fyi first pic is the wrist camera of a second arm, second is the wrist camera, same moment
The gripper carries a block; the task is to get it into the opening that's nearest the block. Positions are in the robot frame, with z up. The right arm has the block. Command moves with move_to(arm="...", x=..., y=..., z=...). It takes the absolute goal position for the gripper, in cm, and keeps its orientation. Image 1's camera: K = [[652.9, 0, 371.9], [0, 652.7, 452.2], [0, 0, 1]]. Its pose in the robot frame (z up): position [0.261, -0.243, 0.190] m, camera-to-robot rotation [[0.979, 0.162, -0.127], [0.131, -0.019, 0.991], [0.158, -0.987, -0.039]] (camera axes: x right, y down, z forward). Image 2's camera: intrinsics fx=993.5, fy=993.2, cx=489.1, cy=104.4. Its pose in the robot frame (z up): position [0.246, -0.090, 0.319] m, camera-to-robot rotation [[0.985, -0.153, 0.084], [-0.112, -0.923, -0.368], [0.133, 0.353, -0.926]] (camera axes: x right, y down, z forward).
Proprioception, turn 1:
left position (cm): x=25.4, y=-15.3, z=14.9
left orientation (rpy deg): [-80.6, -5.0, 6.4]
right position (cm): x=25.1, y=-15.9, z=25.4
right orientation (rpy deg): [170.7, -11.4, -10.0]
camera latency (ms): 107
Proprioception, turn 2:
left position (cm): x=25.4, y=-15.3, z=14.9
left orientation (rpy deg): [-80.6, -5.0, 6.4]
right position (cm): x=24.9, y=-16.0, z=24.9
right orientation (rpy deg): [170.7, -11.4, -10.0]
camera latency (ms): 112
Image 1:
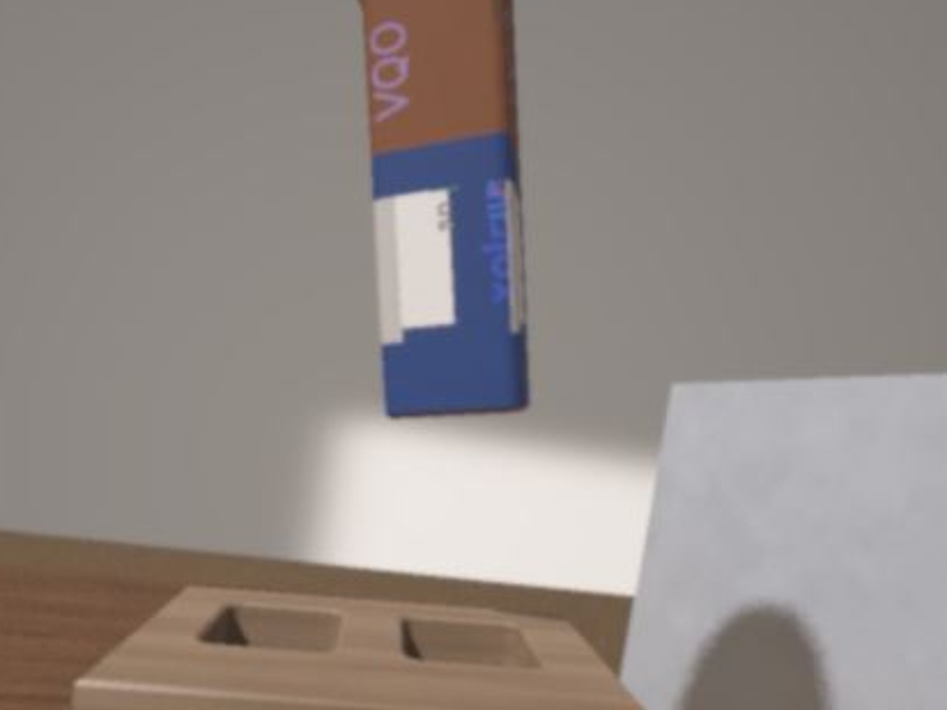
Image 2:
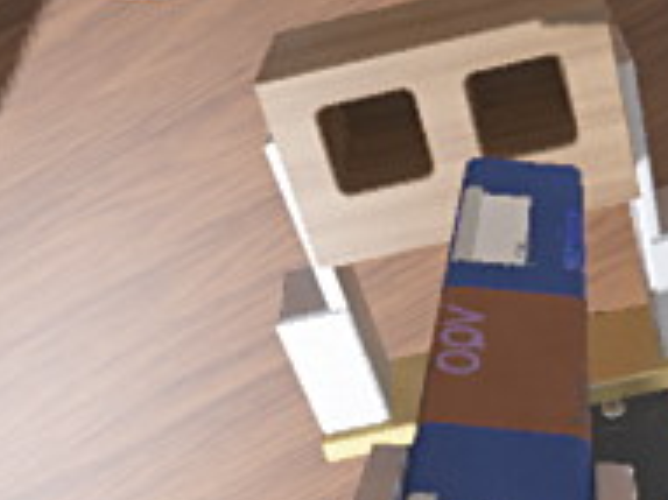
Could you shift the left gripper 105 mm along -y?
move_to(arm="left", x=25.4, y=-25.8, z=14.9)

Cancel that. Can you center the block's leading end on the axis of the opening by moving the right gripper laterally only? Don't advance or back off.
move_to(arm="right", x=25.2, y=-15.8, z=24.9)
